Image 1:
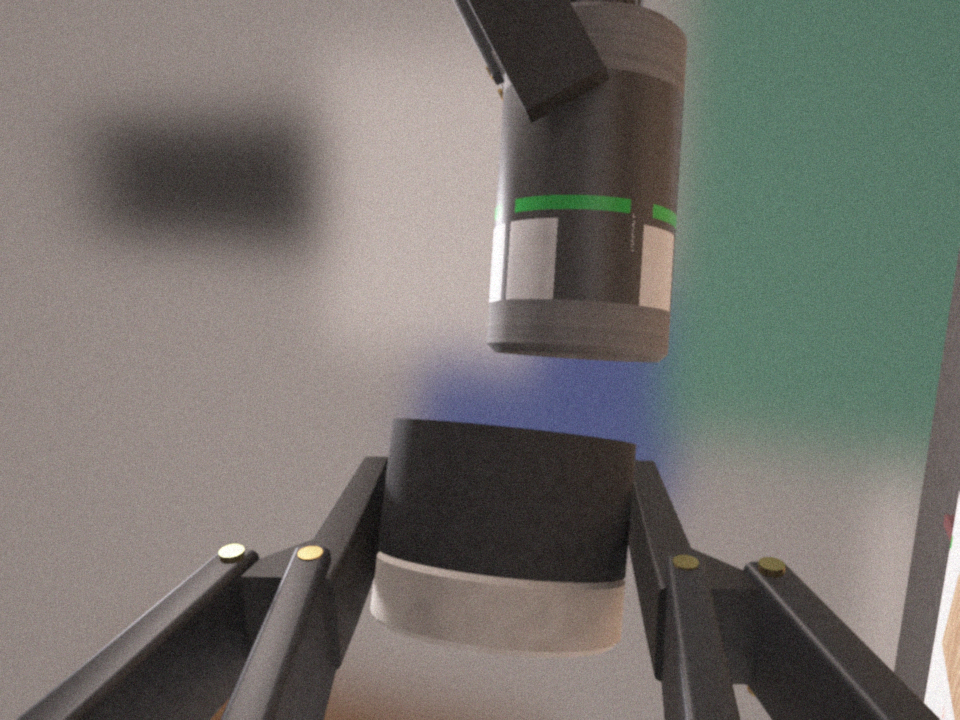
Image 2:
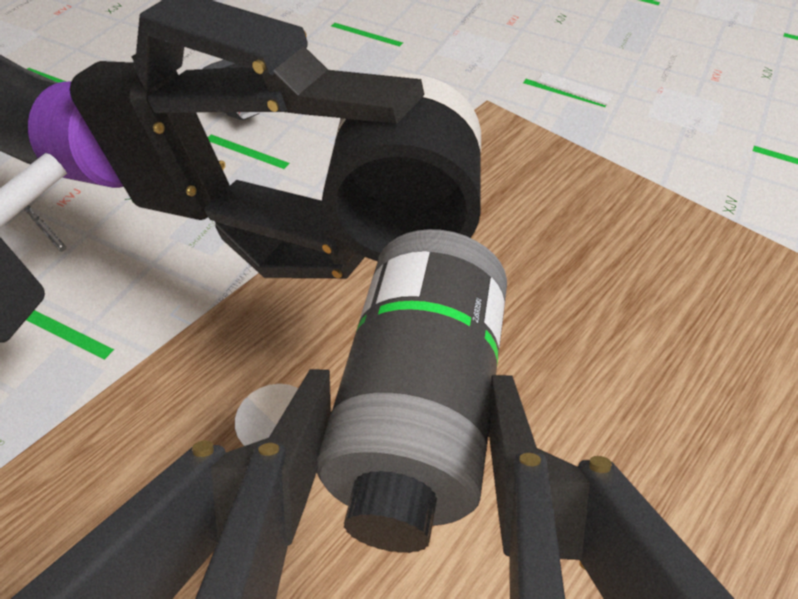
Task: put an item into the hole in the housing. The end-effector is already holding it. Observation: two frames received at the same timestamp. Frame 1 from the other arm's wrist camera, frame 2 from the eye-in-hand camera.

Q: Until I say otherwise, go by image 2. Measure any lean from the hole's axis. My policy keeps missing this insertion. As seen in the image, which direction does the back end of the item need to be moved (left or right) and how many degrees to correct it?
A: Right, 6.5 degrees
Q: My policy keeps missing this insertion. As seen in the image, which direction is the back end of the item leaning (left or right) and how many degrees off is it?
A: Left, 6.5 degrees
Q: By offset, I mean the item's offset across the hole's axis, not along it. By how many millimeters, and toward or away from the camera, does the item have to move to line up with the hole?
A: 9 mm toward the camera.
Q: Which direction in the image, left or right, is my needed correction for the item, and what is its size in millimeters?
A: Left, 16 mm
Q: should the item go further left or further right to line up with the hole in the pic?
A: further left
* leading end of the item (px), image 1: [575, 356]
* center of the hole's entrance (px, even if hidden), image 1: [513, 432]
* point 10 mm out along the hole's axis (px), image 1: [518, 391]
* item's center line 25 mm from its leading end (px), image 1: [581, 260]
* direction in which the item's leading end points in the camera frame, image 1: [-0.07, 1.00, -0.02]
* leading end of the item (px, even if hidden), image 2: [441, 274]
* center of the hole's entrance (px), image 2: [400, 210]
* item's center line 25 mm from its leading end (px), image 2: [429, 329]
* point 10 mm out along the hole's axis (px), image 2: [398, 229]
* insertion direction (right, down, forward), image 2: [0.08, -0.75, 0.65]
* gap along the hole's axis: 21 mm
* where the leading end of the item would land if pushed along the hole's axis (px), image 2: [443, 232]
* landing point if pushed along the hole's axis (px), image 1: [568, 440]
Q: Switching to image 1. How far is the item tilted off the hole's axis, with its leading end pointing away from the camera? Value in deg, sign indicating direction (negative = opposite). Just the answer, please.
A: 6.3
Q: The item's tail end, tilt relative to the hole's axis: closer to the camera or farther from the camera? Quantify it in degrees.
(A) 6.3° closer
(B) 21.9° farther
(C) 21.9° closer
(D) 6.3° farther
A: A
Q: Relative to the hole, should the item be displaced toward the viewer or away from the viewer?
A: Toward the viewer
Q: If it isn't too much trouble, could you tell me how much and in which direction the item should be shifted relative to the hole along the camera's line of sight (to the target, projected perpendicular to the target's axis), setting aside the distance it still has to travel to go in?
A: 13 mm toward the camera
